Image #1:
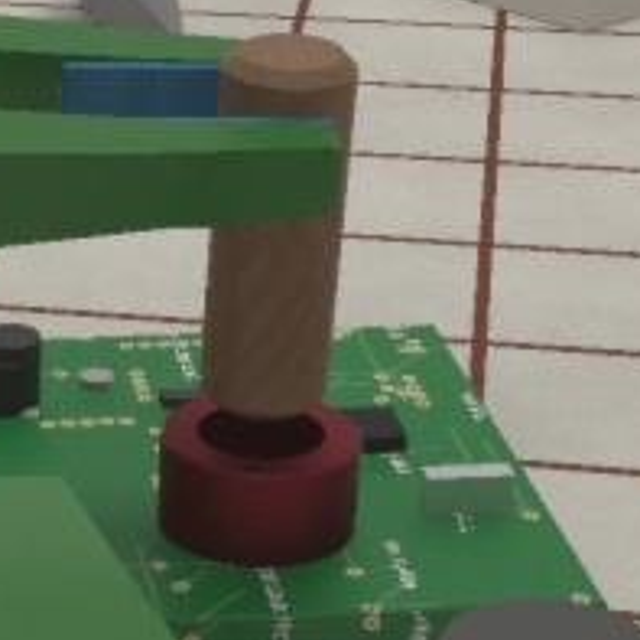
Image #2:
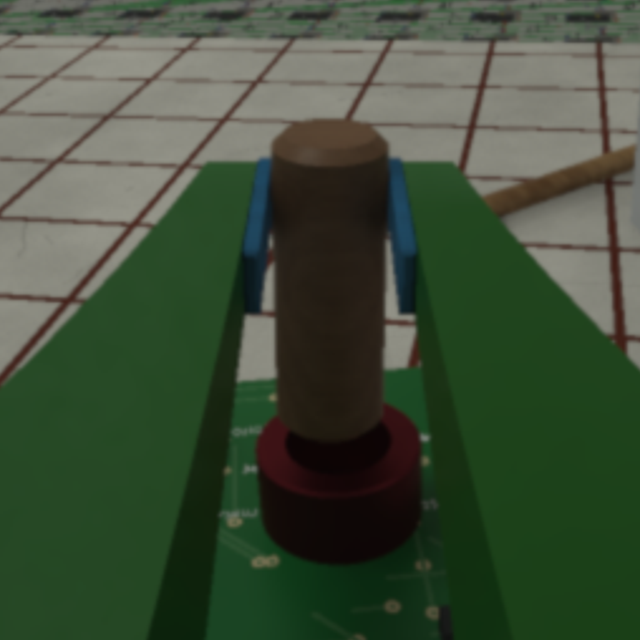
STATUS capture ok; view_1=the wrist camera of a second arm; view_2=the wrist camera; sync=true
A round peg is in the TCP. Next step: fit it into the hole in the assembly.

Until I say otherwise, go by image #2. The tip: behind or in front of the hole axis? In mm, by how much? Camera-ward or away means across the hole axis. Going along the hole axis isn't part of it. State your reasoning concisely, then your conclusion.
Image #2: tip at (329, 417), hole at (338, 440)
Image #1: tip at (262, 396), hole at (261, 431)
Let g be the gap along the axis, d the offset away from image #2's camera, and s the offset to the right in image #2
s ≈ -0.9 mm
In image #2 it looks 2.9 mm out along the axis: 0.8 g + 0.6 d = 2.9
In image #1 it looks -0.1 mm across the axis (right is positive): 0.99 d + 0.16 s = -0.1
Solving: g = 3.6 mm, d = 0.0 mm
Final answer: 0.0 mm

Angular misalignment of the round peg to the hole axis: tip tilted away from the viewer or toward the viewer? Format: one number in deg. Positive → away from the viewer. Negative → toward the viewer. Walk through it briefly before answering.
If it were straight, the round peg would be seen about 55° from end-on
It's seen about 56° from end-on
Its back end leans 56 - 55 = 1° away from the viewer, so its tip points toward the viewer
Final answer: -1

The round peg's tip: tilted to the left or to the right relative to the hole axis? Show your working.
Tip at (329, 417)
30 mm back along its center line: (329, 195)
If it were straight, that would be at (318, 197)
The difference has a component of 11.6 px to the right
At about 8.79 px/mm, that's 11.6 / 8.79 = 1.3 mm
Its back end leans asin(1.3 / 30) = 2° that way, so its tip points to the left
Final answer: Left
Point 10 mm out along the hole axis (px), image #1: (266, 343)
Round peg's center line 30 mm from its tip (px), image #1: (285, 124)
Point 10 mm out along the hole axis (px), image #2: (334, 373)
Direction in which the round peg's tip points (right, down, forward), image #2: [0.00, 0.92, 0.38]
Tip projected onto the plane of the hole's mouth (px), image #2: (331, 440)
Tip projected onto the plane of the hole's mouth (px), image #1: (260, 427)

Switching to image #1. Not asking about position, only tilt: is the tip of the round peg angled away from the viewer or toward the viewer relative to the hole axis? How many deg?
Away, 2°
